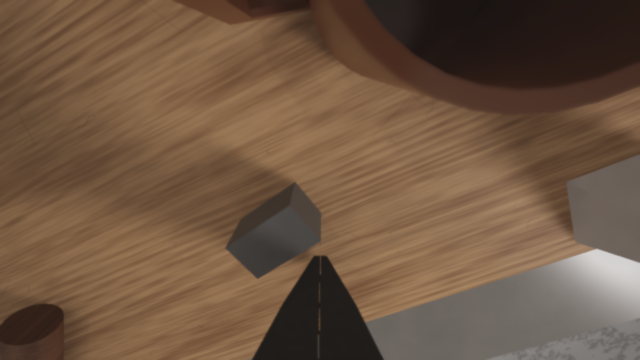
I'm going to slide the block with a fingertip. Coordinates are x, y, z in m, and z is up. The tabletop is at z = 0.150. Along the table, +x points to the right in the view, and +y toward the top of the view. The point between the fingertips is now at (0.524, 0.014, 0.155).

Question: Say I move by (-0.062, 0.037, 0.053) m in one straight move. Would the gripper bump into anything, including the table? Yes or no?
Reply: Yes
